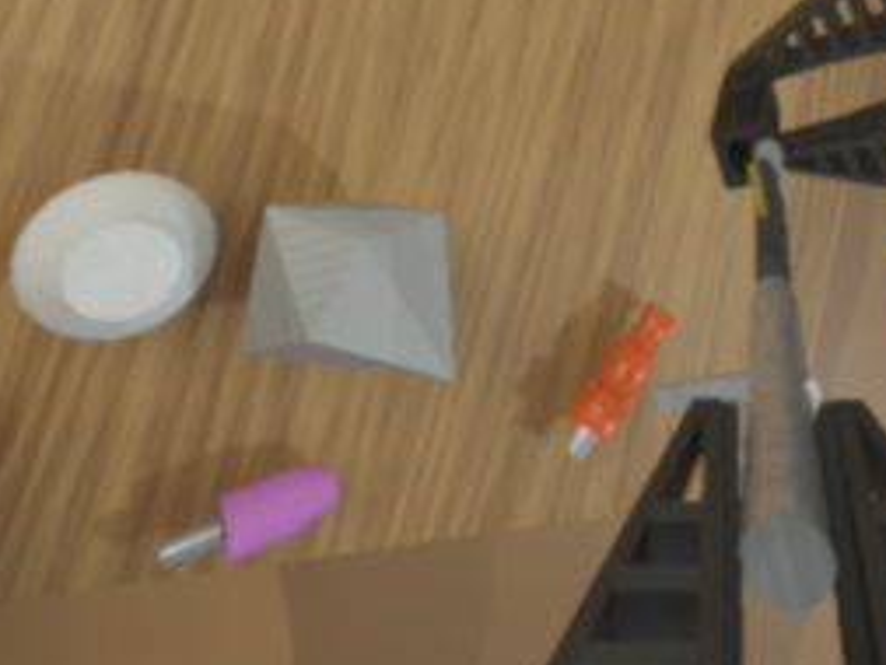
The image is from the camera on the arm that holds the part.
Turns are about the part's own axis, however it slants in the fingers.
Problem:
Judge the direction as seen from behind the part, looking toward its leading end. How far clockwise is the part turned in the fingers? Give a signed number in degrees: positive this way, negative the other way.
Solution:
-13
